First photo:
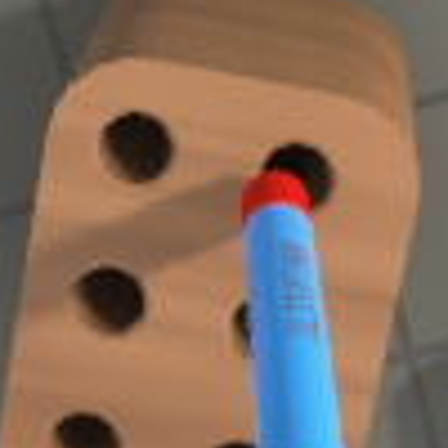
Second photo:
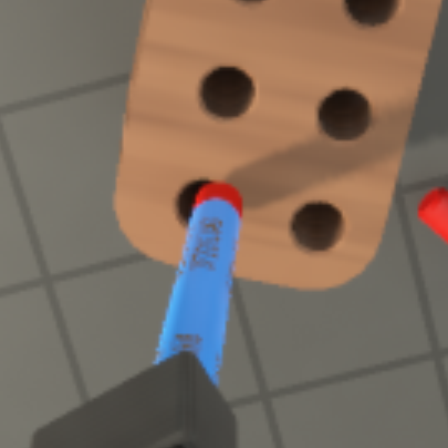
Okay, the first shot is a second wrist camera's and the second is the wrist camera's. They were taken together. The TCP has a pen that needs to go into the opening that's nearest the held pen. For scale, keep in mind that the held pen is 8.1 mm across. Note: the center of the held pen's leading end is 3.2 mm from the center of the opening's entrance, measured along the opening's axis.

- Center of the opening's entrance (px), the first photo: [295, 180]
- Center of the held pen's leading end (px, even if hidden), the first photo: [274, 199]
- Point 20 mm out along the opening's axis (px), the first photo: [291, 225]
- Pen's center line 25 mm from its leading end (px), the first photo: [281, 275]
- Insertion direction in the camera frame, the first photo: [0.01, -0.33, 0.94]
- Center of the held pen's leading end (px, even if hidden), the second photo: [219, 203]
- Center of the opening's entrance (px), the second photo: [204, 205]
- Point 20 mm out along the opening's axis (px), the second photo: [204, 247]
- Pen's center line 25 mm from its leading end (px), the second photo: [211, 244]
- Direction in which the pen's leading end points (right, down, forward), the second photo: [0.08, -0.26, 0.96]
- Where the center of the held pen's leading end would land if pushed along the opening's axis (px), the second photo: [219, 197]
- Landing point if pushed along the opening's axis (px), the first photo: [274, 192]

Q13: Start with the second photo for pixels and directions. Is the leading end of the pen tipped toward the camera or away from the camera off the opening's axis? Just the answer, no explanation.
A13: Away

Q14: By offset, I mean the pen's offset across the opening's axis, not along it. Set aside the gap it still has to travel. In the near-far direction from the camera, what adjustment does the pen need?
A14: Move it farther from the camera.

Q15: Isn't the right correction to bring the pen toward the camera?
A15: No

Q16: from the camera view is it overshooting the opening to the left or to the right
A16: to the right
